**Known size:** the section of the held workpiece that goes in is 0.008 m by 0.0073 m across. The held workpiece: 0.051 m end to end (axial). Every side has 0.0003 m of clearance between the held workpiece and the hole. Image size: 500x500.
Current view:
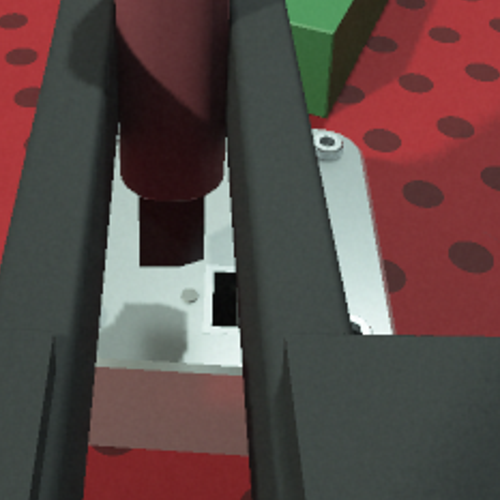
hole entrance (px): (245, 300)
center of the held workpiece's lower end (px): (172, 243)
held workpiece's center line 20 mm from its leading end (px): (172, 102)
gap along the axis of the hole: 8.9 mm
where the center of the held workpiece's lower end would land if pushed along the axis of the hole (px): (171, 300)
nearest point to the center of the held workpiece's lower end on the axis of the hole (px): (248, 243)
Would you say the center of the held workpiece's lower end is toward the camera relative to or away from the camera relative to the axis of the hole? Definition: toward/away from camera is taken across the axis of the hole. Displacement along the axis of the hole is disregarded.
toward
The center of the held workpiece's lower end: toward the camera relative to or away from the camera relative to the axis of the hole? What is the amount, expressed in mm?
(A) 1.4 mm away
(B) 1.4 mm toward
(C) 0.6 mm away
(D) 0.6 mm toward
D
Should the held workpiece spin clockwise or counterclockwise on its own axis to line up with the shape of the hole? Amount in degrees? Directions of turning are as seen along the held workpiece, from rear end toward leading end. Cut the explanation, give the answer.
3 deg clockwise
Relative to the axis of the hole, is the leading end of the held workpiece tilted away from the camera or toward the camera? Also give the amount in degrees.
0 deg
